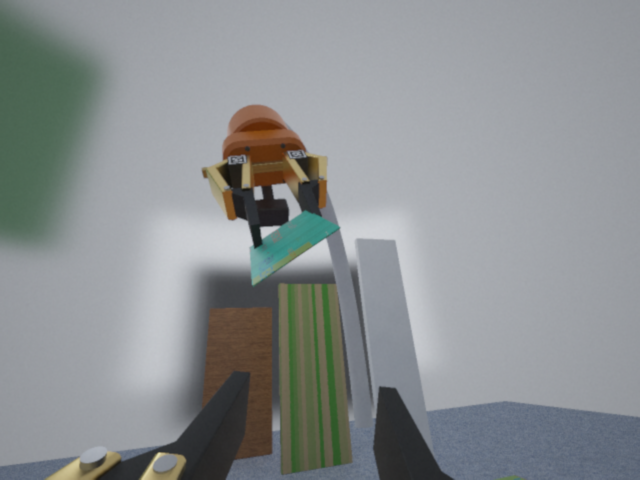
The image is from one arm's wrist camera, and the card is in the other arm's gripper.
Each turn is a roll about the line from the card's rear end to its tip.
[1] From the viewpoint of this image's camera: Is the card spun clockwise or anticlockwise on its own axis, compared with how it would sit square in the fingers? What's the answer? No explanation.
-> anticlockwise
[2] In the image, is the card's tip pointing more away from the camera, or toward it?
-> toward
